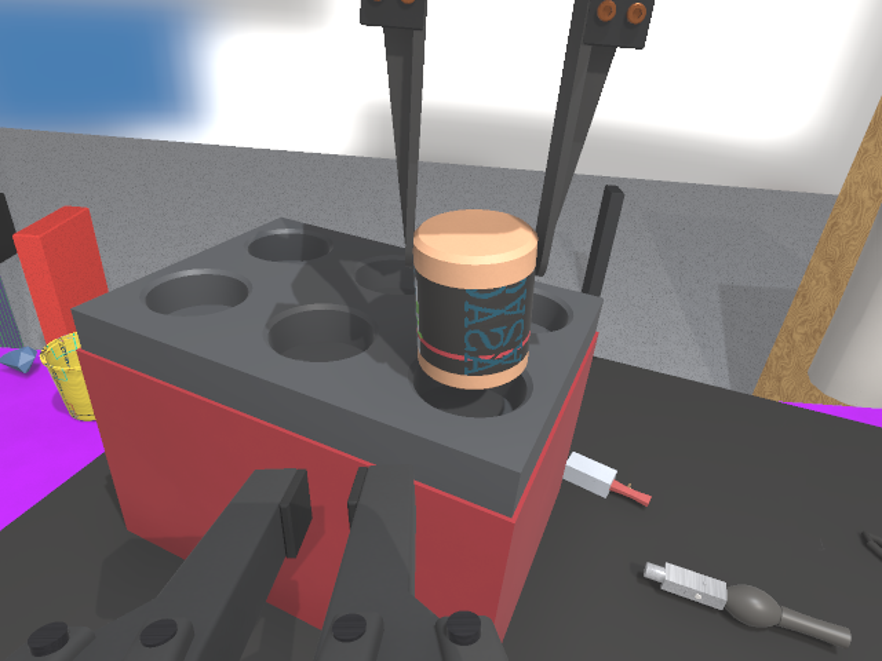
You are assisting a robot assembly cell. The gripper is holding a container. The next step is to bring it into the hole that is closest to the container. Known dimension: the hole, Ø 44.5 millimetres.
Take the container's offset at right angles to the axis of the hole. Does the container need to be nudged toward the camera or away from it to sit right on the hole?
Toward it
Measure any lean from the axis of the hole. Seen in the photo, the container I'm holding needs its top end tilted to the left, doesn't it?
No
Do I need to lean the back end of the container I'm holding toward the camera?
No.
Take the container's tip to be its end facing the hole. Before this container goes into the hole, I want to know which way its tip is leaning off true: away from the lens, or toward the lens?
Away from the lens
